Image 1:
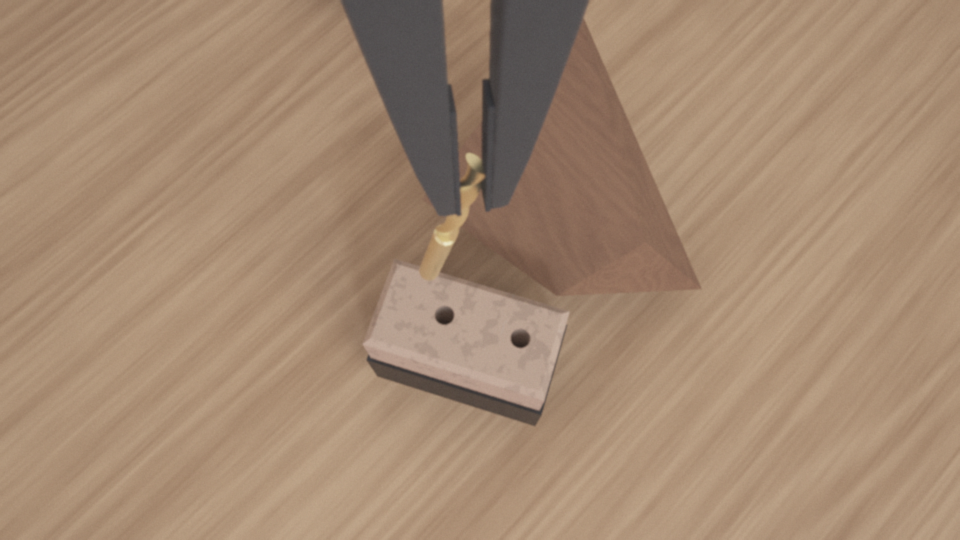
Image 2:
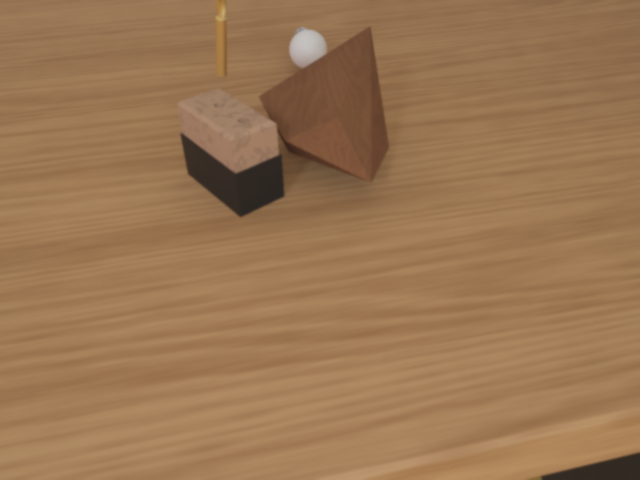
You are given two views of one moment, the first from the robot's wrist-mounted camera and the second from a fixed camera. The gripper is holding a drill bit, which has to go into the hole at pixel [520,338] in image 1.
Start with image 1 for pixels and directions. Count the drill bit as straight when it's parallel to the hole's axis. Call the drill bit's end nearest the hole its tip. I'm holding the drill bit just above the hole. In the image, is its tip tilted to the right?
No

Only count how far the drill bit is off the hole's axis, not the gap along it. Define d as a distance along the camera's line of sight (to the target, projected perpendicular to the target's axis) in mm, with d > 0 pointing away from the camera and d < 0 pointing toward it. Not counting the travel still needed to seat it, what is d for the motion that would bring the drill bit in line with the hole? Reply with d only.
-14.1

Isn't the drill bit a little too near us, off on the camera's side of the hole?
No

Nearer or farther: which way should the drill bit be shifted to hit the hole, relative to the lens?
Nearer

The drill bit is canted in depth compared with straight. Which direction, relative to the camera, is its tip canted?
Away from the camera

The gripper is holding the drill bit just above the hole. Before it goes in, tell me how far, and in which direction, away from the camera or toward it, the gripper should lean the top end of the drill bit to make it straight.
3 degrees, away from the camera

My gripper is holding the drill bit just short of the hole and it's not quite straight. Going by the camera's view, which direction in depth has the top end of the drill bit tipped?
Toward the camera

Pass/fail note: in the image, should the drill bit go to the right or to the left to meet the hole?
To the right

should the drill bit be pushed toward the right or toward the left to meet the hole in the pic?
toward the right

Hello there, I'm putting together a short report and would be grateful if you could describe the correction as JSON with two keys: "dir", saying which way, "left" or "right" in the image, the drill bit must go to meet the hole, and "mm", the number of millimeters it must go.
{"dir": "right", "mm": 22.4}
